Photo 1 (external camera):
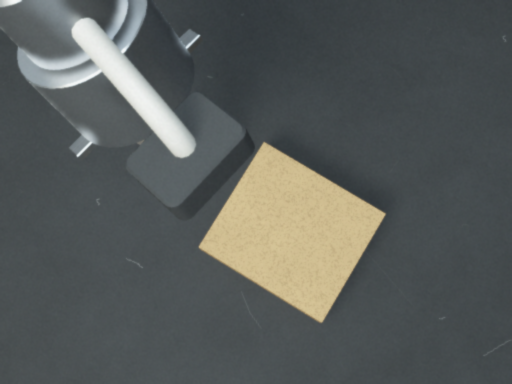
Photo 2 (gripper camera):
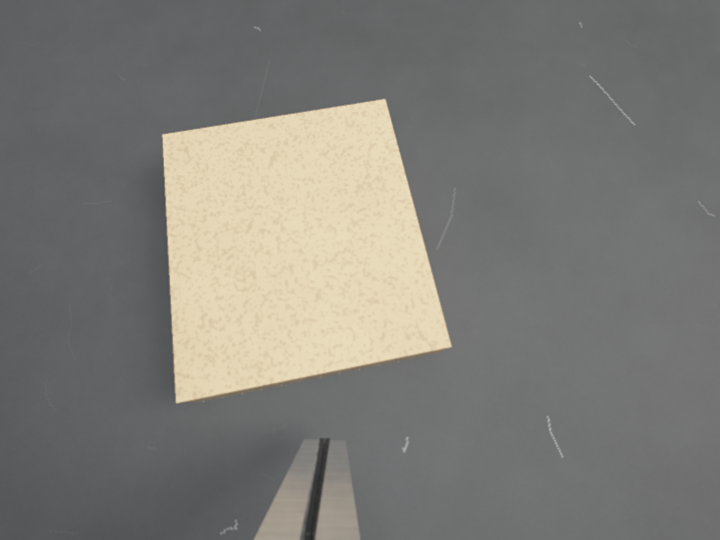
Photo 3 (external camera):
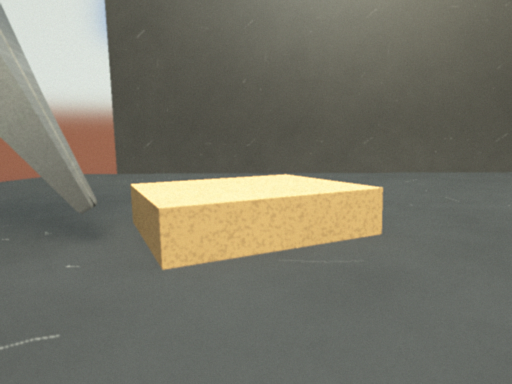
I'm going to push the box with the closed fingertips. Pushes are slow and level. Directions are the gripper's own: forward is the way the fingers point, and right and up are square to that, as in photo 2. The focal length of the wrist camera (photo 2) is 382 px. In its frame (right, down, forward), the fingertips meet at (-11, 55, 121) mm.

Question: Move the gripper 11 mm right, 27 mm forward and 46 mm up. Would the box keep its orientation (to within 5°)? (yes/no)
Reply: no

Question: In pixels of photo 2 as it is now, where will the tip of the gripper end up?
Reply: (361, 282)

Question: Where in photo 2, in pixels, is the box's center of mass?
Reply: (298, 242)

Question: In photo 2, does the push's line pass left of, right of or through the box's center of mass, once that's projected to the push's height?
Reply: Right of it

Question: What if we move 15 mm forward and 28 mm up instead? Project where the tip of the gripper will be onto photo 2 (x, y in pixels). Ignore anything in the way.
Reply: (328, 343)

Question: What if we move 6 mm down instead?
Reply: (325, 460)
